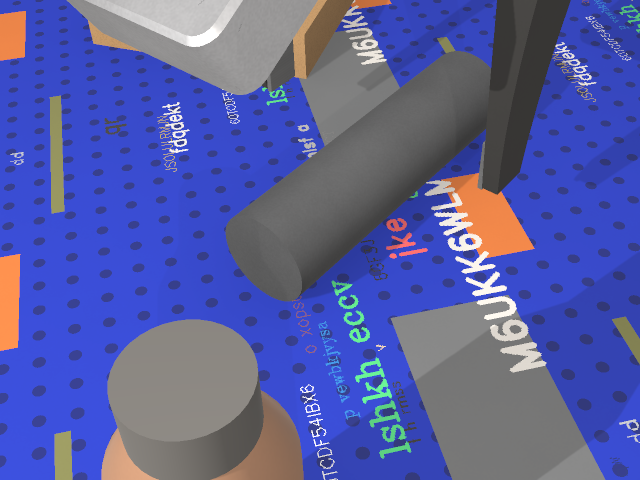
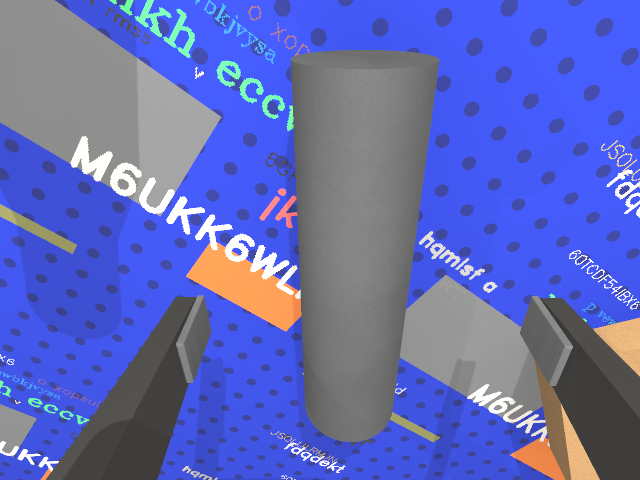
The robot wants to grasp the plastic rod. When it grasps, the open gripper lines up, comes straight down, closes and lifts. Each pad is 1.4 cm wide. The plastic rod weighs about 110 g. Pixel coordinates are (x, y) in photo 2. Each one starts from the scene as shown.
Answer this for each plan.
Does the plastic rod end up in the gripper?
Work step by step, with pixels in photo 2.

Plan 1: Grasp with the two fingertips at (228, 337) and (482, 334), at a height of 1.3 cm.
Way in: clear.
The fingers overlap it by 2.2 cm from their tips.
Width at the pads: 3.4 cm
Once gripped, the pads press on it head-on.
Weight: about 110 g
Center of mass: (354, 272), 3.2 cm horizontally from the middle of where it's gripped
The pads can hold that.
Answer: Yes.

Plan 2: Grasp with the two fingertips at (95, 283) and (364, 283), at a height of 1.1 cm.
Way in: a finger hits the plastic rod at (373, 313).
Answer: No.

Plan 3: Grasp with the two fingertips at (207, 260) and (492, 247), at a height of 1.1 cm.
Way in: clear.
The fingers overlap it by 2.4 cm from their tips.
Width at the pads: 3.5 cm
Once gripped, the pads press on it head-on.
Weight: about 110 g
Center of mass: (354, 272), 0.3 cm horizontally from the middle of where it's gripped
The pads can hold that.
Answer: Yes.

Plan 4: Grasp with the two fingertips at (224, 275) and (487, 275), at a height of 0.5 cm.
Way in: clear.
The fingers overlap it by 2.9 cm from their tips.
Width at the pads: 3.4 cm
Once gripped, the pads press on it head-on.
Weight: about 110 g
Center of mass: (354, 272), 1.0 cm horizontally from the middle of where it's gripped
The pads can hold that.
Answer: Yes.

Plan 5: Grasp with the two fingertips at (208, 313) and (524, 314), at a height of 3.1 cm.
Way in: clear.
The fingers overlap it by 0.4 cm from their tips.
They meet a corner or a slope.
That's too steep for friction to hold.
Answer: No.
